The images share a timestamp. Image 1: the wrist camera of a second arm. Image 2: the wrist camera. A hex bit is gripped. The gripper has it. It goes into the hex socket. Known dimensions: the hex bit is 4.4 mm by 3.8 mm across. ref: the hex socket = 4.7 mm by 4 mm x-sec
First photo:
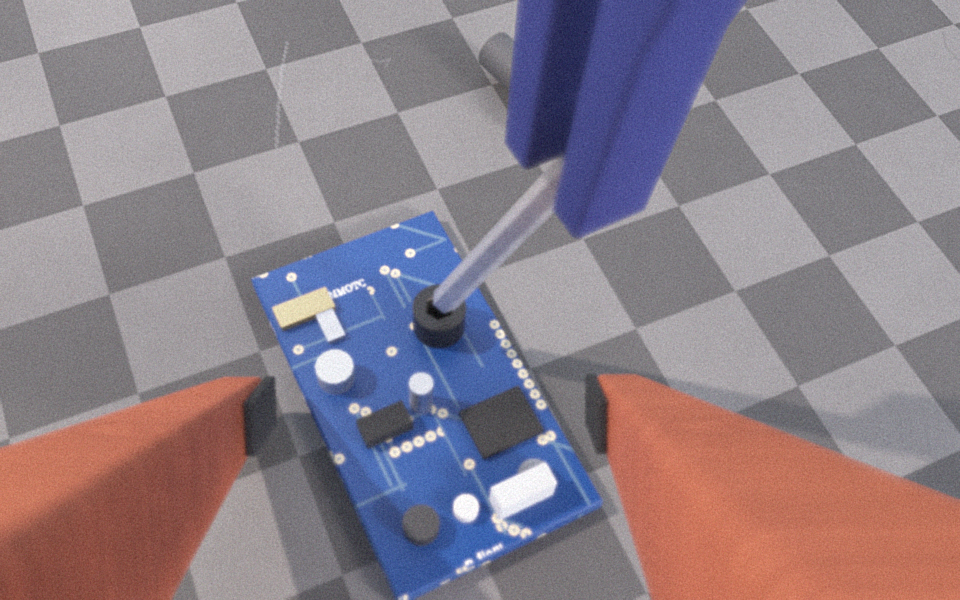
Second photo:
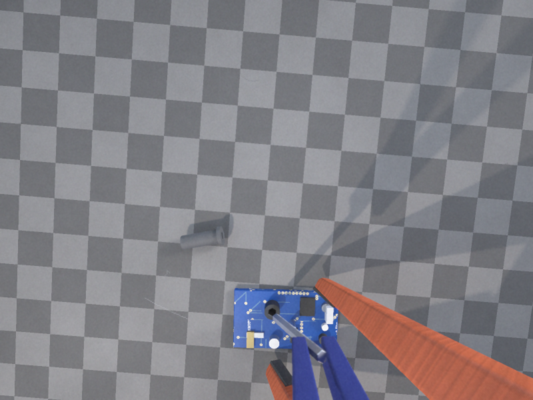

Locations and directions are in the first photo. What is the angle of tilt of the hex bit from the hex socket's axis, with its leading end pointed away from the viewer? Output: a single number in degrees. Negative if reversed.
8

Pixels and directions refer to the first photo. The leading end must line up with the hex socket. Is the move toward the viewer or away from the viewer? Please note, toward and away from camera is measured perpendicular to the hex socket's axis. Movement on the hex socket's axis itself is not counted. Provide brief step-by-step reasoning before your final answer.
The first photo: leading end at (444, 301), hex socket at (439, 307)
The second photo: leading end at (276, 317), hex socket at (272, 312)
Let g be the gap along the axis, d the offset away from the first photo's camera, and s the offset to the right in the first photo
s ≈ 0.7 mm
In the first photo it looks 1.0 mm out along the axis: 0.51 g + 0.86 d = 1.0
In the second photo it looks 2.6 mm out along the axis: 0.45 g - 0.43 d - 0.78 s = 2.6
Solving: g = 5.2 mm, d = -1.9 mm
=> Away

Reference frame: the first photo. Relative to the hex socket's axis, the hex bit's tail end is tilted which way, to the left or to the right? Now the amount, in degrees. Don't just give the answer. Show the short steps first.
Leading end at (444, 301)
30 mm back along its center line: (523, 219)
If it were straight, that would be at (448, 185)
The difference has a component of 75.7 px to the right
At about 7.51 px/mm, that's 75.7 / 7.51 = 10.1 mm
Its tail end leans asin(10.1 / 30) = 20° that way, so its leading end points to the left
=> Right, 20°

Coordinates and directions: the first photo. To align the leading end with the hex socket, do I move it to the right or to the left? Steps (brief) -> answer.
Leading end at (444, 301), hex socket at (439, 307)
Gap along the axis ≈ 5.3 mm
Pushed straight in, it lands at (443, 317)
Its miss has a component of 4.5 px to the right
Scale that way ≈ 6.08 px/mm
Offset = 4.5 / 6.08 = 0.7 mm
=> Left
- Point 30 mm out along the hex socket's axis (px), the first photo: (442, 197)
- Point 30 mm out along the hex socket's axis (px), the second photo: (272, 344)
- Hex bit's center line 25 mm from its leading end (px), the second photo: (291, 331)
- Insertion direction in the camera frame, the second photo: [0.00, -0.06, 1.00]
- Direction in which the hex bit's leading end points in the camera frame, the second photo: [-0.27, 0.18, 0.95]
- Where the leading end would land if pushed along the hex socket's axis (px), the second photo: (275, 312)

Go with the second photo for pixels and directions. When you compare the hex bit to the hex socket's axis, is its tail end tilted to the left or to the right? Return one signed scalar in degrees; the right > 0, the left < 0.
16
